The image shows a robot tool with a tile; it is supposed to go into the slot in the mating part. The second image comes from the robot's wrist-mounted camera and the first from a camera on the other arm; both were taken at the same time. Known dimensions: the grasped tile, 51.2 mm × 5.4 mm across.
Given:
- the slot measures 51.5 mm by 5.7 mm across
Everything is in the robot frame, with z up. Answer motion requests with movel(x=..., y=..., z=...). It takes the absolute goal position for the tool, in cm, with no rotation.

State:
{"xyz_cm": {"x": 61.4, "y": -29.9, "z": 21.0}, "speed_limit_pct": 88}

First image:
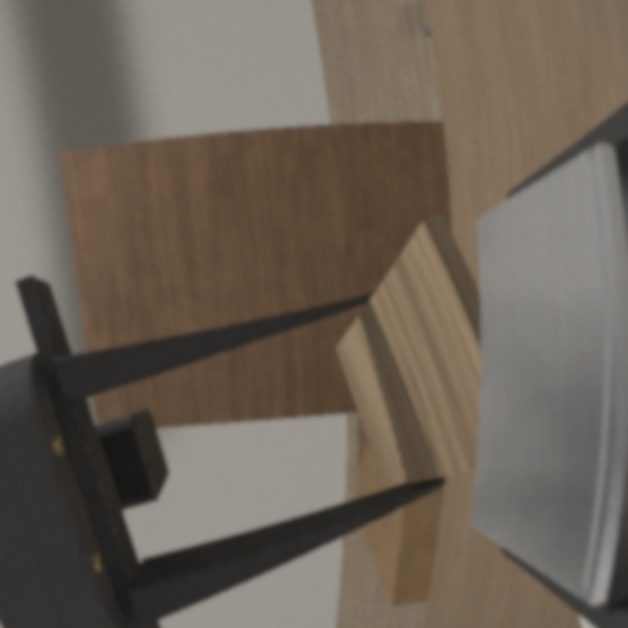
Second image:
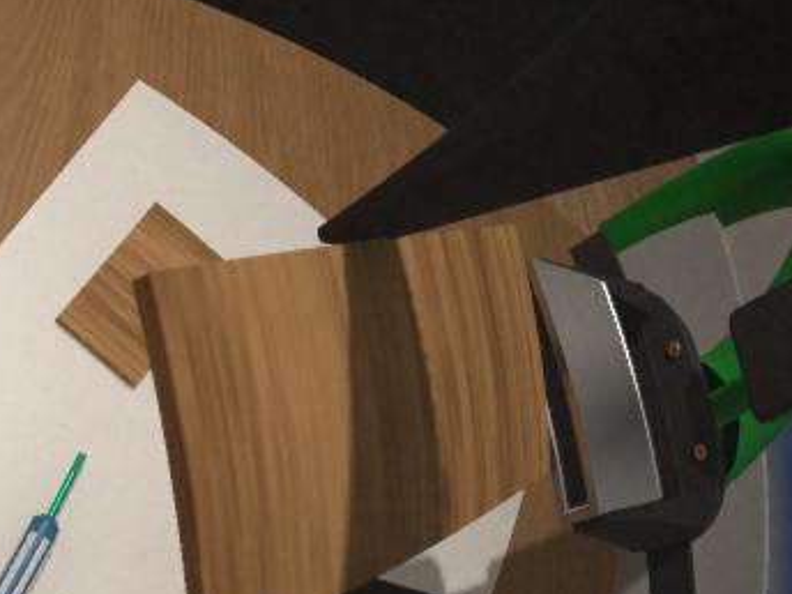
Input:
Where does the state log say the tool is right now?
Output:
{"x": 61.4, "y": -29.9, "z": 21.0}
